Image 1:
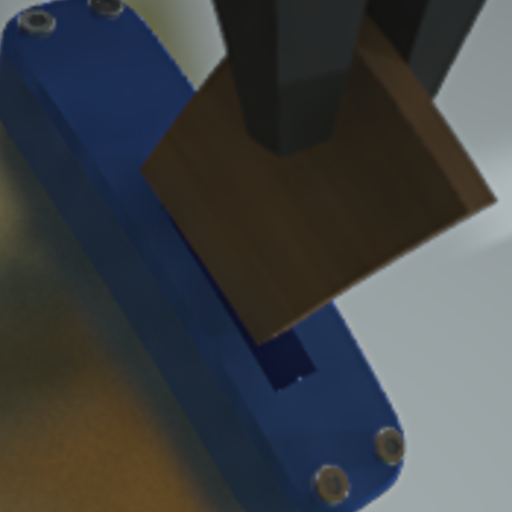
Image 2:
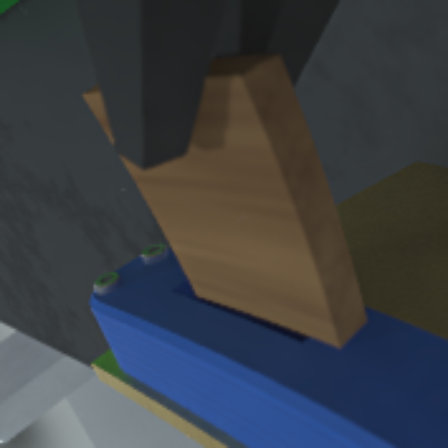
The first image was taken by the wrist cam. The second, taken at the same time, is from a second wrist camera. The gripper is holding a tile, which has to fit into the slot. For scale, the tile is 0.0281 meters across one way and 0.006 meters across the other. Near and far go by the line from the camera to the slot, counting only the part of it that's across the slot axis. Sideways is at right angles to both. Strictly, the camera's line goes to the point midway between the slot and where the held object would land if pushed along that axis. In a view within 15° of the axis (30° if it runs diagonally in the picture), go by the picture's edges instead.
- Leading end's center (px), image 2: [275, 306]
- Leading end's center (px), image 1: [214, 247]
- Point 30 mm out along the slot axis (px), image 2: [181, 112]
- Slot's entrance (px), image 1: [239, 285]

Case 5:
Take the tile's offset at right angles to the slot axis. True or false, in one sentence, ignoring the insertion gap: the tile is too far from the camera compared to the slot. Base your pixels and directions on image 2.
False, it is not too far from the camera.
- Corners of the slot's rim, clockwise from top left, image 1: [158, 203], [204, 186], [317, 370], [275, 393]
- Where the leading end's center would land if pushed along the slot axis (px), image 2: [276, 309]

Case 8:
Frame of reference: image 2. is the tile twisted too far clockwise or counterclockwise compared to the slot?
counterclockwise
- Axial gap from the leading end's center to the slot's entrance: 0.5 mm
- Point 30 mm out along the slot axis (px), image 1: [366, 175]
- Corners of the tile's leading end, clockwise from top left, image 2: [197, 296], [223, 274], [367, 322], [340, 349]
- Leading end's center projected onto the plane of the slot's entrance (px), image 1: [212, 249]
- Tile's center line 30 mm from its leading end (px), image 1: [358, 116]
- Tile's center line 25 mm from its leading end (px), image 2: [208, 153]
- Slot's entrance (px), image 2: [246, 301]

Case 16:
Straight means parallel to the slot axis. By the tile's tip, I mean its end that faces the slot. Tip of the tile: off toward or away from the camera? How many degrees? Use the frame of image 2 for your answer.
Away, 5°

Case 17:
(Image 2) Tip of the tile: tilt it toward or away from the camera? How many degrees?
Toward, 5°

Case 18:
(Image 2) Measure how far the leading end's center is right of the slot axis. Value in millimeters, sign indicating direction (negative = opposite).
3.9

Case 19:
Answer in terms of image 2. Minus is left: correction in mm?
-3.9 mm
